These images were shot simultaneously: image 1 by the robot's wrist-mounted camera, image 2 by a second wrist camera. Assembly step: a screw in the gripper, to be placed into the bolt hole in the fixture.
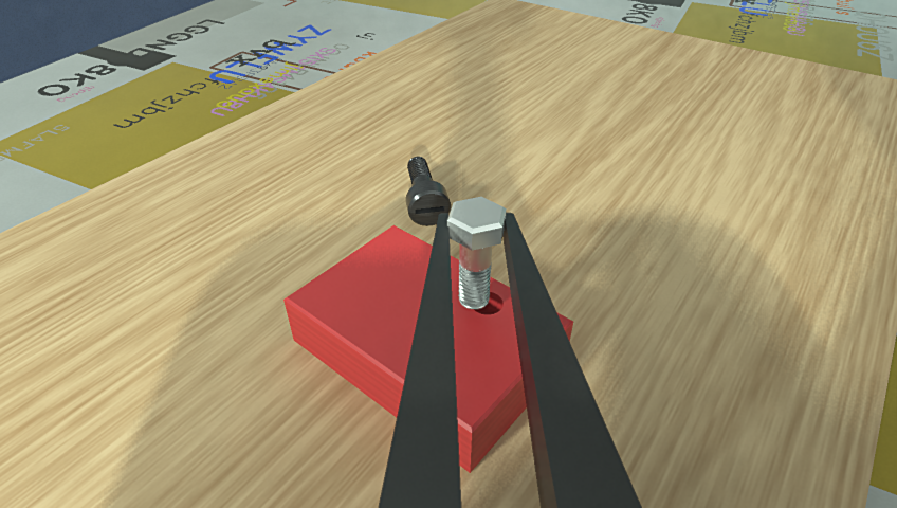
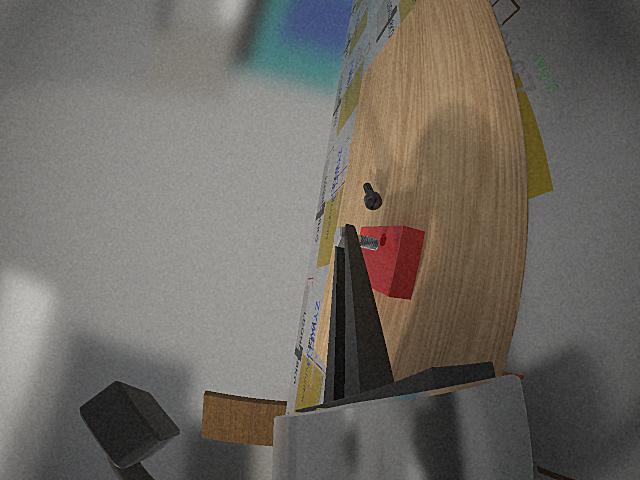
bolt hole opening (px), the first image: x=486, y=302
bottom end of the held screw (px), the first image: x=473, y=299
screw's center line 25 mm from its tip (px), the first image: x=476, y=221
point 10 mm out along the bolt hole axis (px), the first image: x=488, y=274
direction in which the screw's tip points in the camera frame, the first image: [0.00, 0.77, 0.64]
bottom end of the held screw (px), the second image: x=376, y=244
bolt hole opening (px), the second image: x=383, y=240
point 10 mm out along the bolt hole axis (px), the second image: x=369, y=236
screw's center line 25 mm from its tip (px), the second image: x=341, y=236
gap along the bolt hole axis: 3 mm
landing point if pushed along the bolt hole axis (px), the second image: x=381, y=245
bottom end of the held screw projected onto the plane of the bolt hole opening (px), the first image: x=473, y=308
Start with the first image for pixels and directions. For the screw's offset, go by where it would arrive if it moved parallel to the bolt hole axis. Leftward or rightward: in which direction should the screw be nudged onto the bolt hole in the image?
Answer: Rightward
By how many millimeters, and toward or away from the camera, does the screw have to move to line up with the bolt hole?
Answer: 2 mm away from the camera.
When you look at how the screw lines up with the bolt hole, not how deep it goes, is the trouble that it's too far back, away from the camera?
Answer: No
